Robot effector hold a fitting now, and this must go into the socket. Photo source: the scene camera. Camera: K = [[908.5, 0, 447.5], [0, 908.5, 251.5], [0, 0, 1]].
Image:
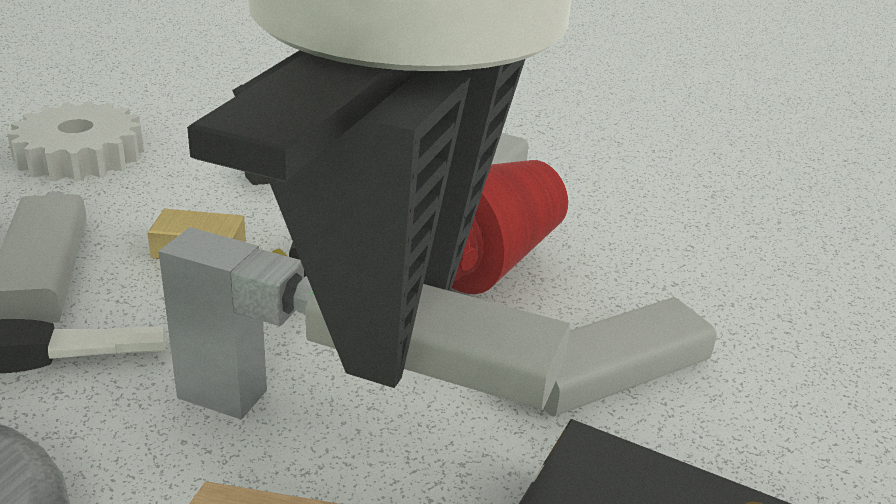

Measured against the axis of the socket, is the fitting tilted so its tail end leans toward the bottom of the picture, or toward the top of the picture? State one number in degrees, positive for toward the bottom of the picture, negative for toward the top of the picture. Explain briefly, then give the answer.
Tip at (301, 294)
50 mm back along its center line: (482, 344)
If it were straight, that would be at (482, 345)
The difference has a component of 0.6 px toward the top of the picture
At about 4.07 px/mm, that's 0.6 / 4.07 = 0.1 mm
Its tail end leans asin(0.1 / 50) = 0° that way
Answer: 0
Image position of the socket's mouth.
(292, 293)
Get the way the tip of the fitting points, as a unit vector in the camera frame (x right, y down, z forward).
[-0.93, -0.24, 0.27]
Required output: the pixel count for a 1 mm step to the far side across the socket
1.6
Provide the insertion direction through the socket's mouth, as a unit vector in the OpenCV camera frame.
[-0.93, -0.24, 0.27]
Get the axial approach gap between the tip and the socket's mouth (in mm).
2.6 mm
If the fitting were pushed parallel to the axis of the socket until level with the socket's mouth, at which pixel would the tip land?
(293, 291)
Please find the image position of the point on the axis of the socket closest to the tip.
(301, 296)
